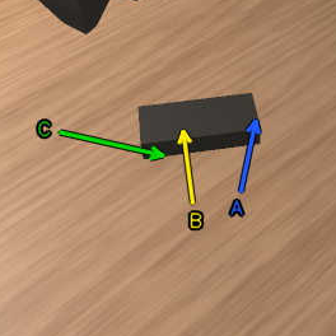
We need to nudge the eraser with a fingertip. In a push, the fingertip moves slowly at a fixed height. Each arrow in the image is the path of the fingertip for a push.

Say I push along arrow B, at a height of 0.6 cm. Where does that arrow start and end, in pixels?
From [192, 202] to [183, 131]

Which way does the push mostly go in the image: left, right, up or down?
up

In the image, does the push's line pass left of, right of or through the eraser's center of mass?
Left of it

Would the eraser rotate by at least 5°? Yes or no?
Yes
